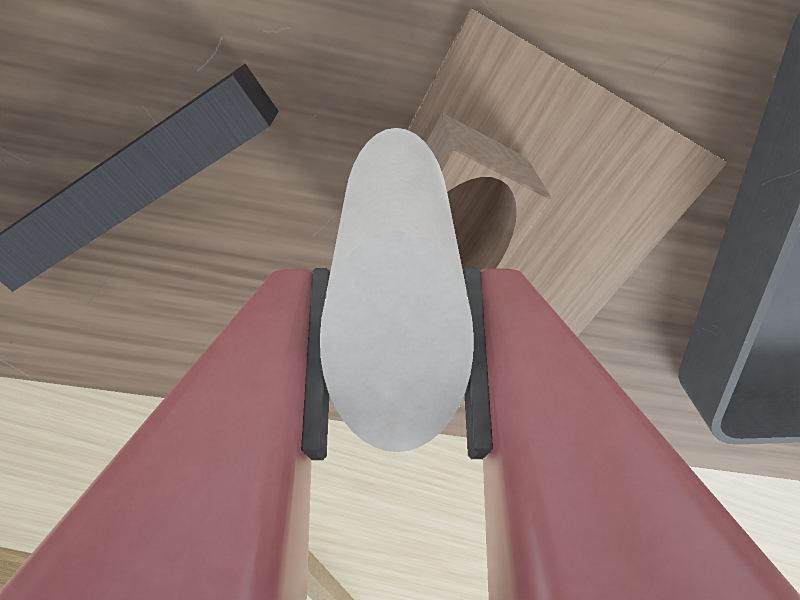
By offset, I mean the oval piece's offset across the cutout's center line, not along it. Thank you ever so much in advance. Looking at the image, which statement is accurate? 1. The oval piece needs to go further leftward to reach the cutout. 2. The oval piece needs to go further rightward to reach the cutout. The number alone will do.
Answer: 2
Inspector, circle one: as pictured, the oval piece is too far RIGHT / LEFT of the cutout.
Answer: Left
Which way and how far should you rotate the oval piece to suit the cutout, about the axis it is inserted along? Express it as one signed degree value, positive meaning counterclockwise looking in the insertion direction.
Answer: -27°
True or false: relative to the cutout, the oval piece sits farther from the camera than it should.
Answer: False
